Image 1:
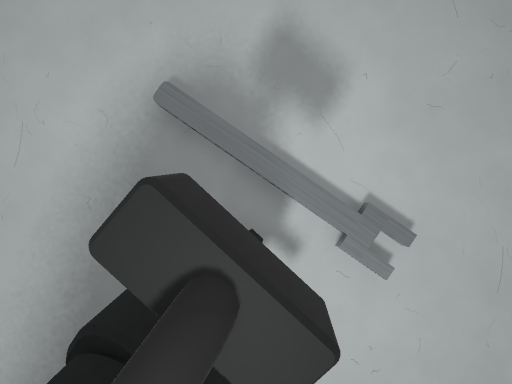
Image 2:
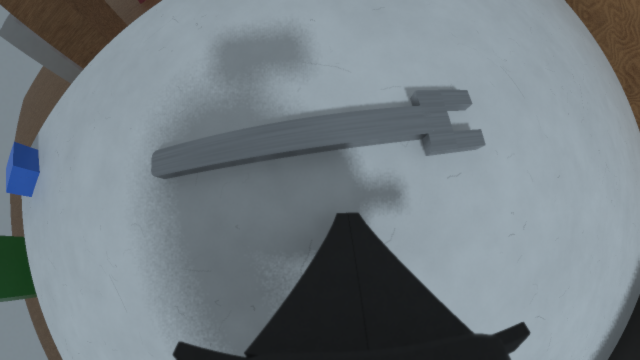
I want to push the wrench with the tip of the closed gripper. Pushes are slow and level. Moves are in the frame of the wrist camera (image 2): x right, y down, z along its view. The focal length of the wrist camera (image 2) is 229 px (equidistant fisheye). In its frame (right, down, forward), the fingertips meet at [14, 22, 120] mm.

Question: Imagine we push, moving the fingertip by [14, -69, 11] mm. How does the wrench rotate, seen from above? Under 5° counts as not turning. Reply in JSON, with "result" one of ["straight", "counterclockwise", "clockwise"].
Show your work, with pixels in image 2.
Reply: The push goes from [347, 222] to [367, 103].
In image 2, it goes mostly up.
The center of mass is at [329, 132].
The push's line passes right of the center of mass.
Pushing up, right of the center of mass, turns it counterclockwise.
Answer: {"result": "counterclockwise"}
